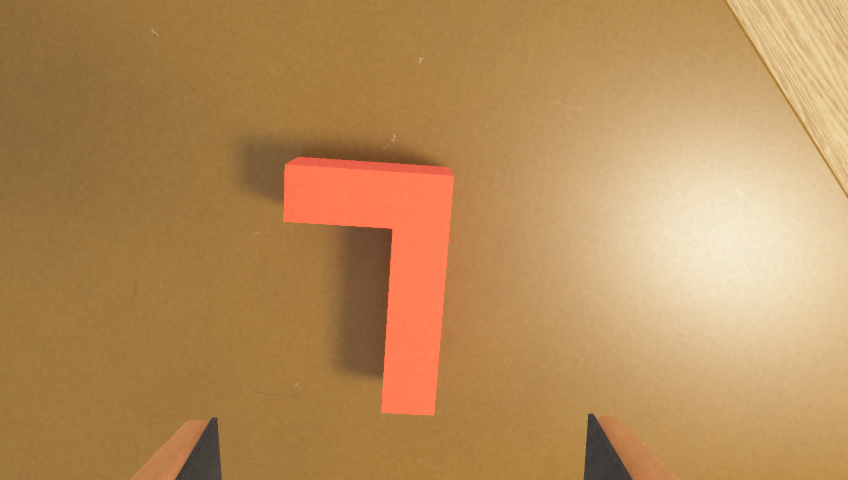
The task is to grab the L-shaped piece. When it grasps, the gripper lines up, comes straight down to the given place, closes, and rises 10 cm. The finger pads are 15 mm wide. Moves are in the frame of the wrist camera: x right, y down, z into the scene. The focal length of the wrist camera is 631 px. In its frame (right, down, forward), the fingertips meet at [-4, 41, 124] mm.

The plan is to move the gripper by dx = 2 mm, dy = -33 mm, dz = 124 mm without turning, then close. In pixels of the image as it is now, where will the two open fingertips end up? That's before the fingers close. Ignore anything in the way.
[326, 261] and [509, 260]

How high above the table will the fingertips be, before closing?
21 mm

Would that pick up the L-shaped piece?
Yes.
